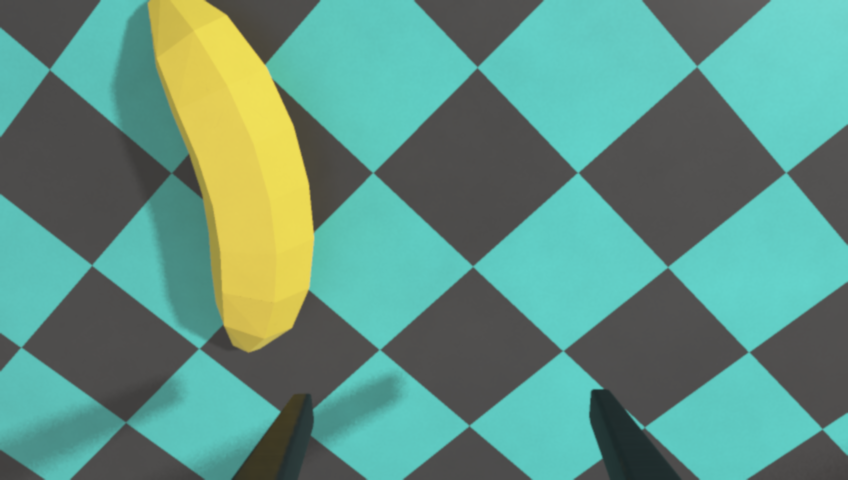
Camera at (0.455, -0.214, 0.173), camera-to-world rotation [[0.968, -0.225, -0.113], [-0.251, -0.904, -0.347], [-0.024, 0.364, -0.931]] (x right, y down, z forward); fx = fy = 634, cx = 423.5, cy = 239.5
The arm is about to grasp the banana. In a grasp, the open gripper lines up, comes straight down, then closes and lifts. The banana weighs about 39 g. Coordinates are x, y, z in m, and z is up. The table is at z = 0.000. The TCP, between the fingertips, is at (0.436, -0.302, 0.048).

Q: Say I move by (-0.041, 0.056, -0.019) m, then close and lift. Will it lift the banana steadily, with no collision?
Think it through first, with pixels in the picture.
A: Open fingertips: (96, 204) and (364, 198)
Their height above the table: 0.029 m
Way in: clear.
Between the pads: nothing. They close 0.004 m short of it.
Answer: No
